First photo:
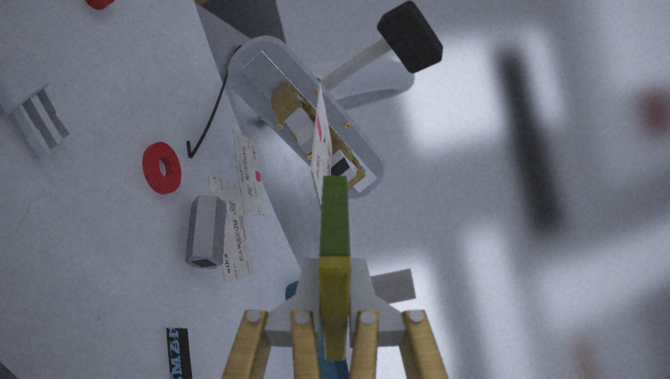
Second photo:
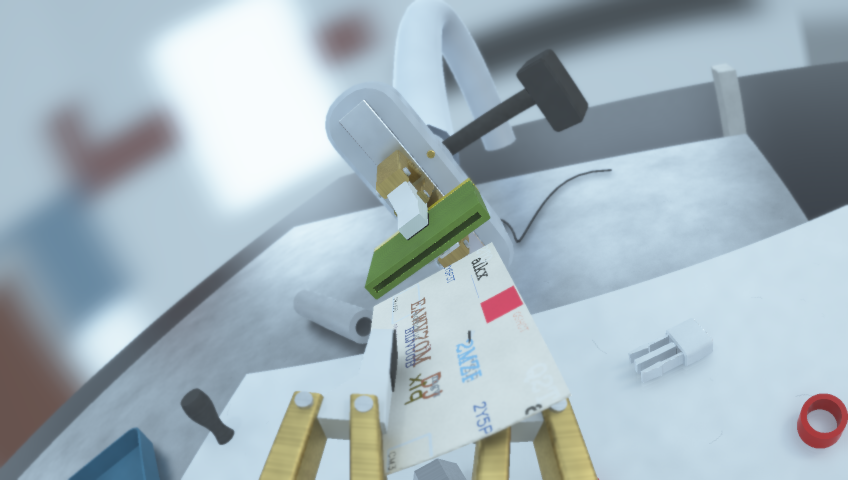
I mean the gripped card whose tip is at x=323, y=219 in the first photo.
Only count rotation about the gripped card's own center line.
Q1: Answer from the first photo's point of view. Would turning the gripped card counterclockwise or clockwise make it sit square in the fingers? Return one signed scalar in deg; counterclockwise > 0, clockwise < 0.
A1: 30.4
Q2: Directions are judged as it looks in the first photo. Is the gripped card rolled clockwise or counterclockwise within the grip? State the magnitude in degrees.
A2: clockwise, 30.4°
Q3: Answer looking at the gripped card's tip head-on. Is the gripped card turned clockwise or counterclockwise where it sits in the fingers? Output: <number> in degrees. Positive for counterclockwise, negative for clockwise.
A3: -30.4
